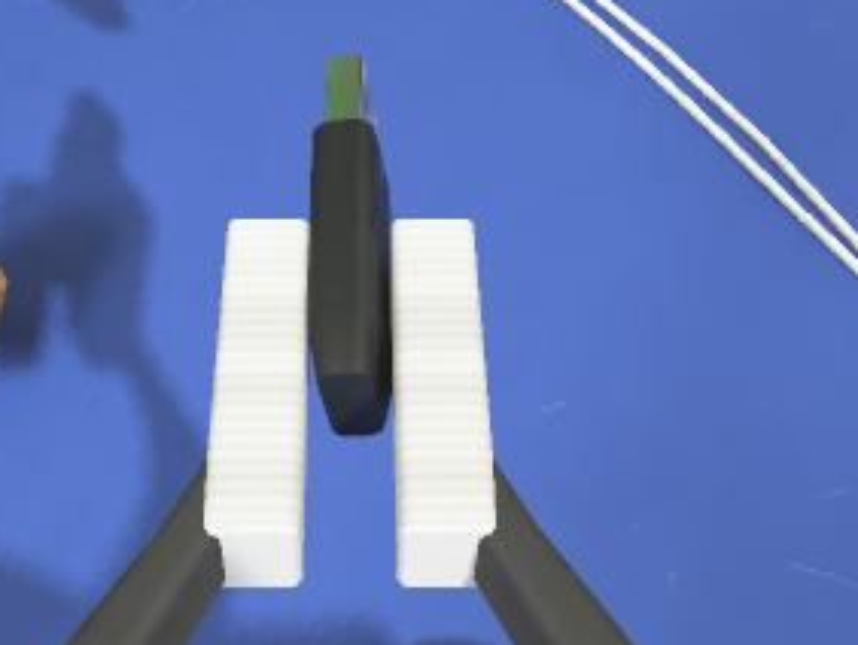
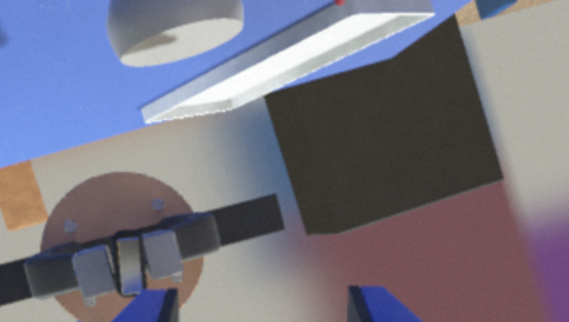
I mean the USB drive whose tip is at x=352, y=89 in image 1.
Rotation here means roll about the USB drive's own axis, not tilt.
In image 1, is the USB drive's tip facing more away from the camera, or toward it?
away
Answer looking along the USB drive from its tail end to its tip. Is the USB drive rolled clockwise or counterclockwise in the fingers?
counterclockwise
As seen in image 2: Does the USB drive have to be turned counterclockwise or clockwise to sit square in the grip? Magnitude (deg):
counterclockwise, 10 degrees
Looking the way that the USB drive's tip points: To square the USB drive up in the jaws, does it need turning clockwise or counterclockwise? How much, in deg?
clockwise, 10 degrees
